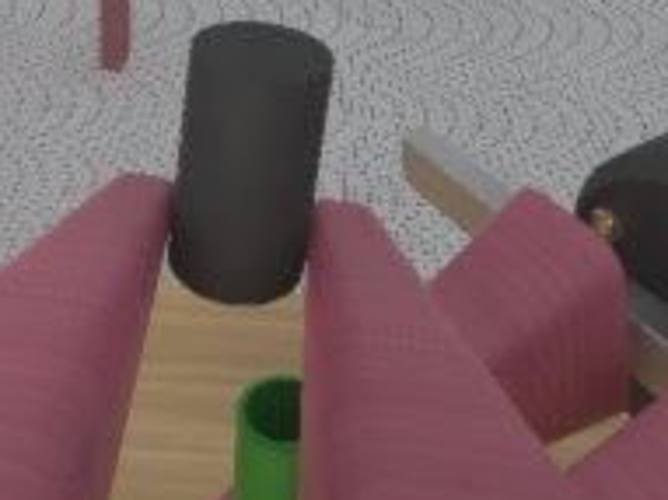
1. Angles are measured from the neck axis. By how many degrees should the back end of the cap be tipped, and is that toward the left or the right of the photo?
6°, toward the left.
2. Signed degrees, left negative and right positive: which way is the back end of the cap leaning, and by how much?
+6°
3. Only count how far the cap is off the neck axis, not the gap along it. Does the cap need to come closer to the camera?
Yes.
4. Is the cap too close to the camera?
No.
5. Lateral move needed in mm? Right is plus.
5.7 mm
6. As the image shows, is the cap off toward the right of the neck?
No
